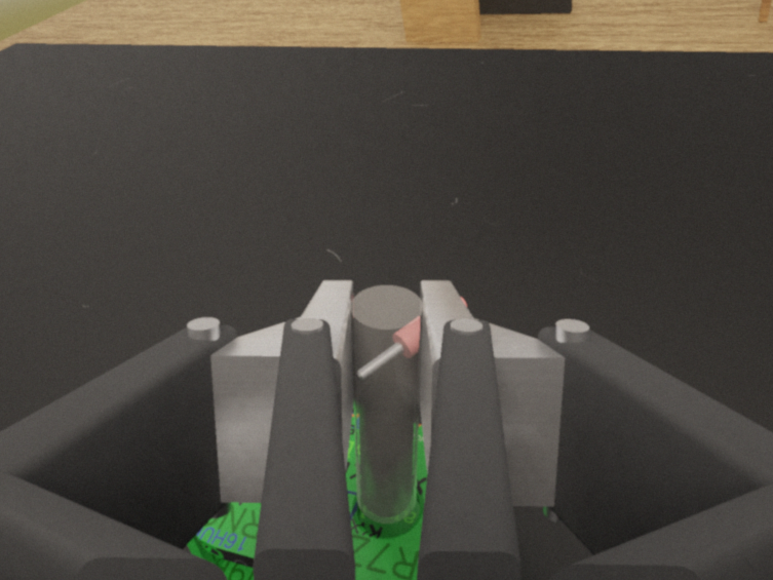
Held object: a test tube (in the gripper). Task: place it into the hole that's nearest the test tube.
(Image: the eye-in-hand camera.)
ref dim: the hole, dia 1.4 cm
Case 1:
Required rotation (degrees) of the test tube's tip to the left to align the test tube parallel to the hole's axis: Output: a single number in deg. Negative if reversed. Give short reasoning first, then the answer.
Tip at (386, 499)
50 mm back along its center line: (386, 315)
If it were straight, that would be at (349, 320)
The difference has a component of 37.6 px to the right
At about 5.63 px/mm, that's 37.6 / 5.63 = 6.7 mm
Its rear end leans asin(6.7 / 50) = 8° that way, so its tip points to the left
Final answer: -8
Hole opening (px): (387, 504)
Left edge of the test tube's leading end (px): (360, 503)
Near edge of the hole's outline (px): (394, 534)
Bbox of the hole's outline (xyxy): [356, 476, 419, 534]
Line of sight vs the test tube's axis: 36°
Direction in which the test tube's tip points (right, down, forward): [0.01, 0.88, 0.48]
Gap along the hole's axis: 1.8 mm
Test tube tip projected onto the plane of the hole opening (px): (387, 504)
